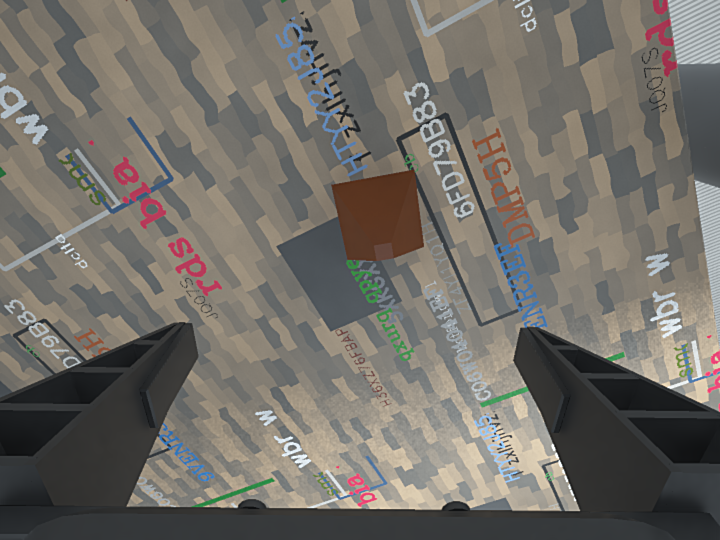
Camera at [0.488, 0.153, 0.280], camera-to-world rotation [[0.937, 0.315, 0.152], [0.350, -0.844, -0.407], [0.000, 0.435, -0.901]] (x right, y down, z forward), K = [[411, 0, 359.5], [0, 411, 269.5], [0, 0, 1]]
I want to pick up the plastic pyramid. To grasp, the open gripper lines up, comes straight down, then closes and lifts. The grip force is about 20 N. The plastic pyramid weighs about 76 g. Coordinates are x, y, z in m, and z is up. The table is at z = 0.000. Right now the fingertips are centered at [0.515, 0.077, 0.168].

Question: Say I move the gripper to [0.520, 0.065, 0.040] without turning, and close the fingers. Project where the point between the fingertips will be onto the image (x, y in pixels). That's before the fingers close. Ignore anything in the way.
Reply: [359, 236]

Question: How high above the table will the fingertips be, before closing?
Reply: 0.040 m

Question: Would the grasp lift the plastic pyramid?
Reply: Yes.
